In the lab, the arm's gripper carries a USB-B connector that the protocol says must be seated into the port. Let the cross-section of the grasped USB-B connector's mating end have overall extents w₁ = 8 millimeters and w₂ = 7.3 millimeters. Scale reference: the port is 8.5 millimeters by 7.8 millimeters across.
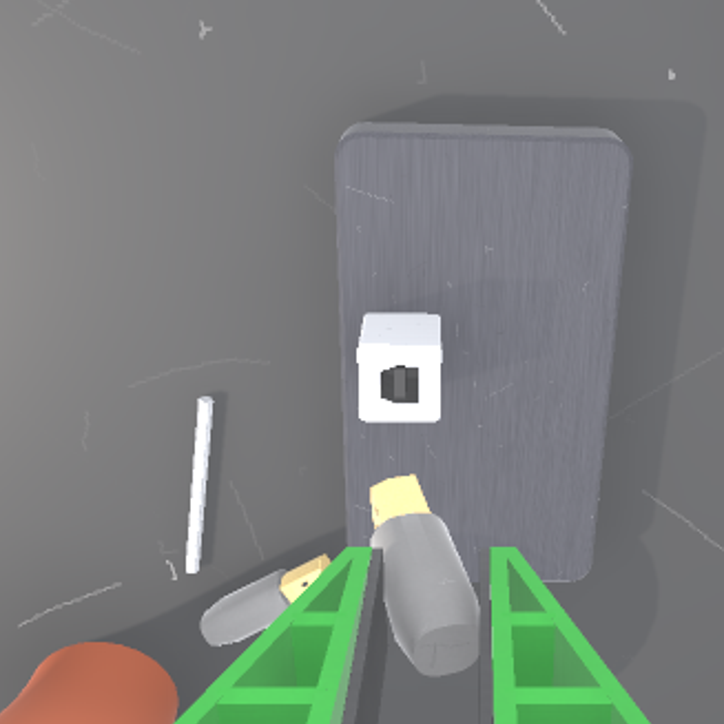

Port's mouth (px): (399, 384)
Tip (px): (393, 498)
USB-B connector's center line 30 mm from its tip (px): (436, 618)
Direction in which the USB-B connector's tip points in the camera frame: [-0.28, -0.39, 0.88]
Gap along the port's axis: 36.3 mm
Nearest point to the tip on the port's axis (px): (392, 484)
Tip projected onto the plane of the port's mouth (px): (400, 396)
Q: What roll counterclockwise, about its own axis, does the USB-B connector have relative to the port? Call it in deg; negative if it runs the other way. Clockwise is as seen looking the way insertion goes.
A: 2
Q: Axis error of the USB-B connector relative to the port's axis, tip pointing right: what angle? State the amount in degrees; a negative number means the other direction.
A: -13
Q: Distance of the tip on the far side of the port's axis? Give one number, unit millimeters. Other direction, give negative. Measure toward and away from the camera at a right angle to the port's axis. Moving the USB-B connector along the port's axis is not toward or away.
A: 2.6
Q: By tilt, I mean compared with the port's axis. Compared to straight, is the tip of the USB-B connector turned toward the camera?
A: No
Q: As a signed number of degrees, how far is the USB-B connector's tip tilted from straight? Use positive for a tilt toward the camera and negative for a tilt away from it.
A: -2°
